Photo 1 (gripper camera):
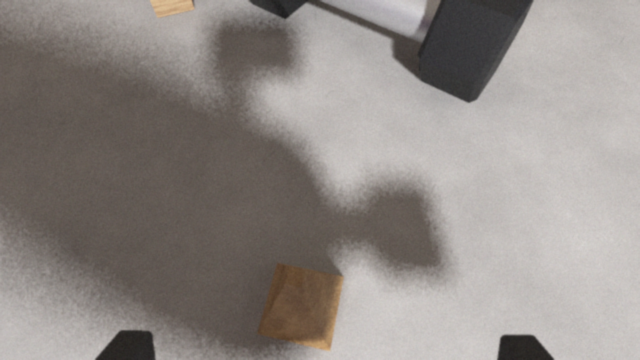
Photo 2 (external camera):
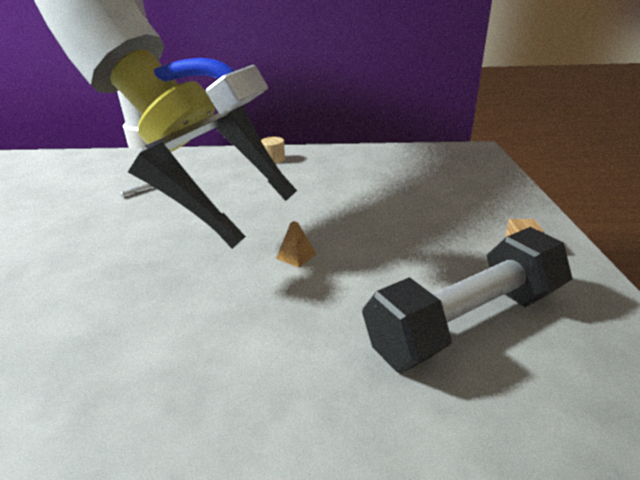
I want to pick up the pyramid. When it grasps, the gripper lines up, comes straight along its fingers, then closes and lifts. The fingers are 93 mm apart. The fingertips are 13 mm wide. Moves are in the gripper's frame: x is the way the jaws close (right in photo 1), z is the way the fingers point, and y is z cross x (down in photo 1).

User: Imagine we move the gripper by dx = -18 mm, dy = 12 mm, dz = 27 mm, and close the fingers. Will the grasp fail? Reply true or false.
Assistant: true

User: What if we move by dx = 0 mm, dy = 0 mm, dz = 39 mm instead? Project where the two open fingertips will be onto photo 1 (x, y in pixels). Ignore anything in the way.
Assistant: (203, 282) and (448, 284)

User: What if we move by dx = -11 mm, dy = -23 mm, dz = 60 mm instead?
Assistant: (189, 206) and (409, 207)

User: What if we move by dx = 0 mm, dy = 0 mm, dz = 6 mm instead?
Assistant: (165, 340) and (486, 344)
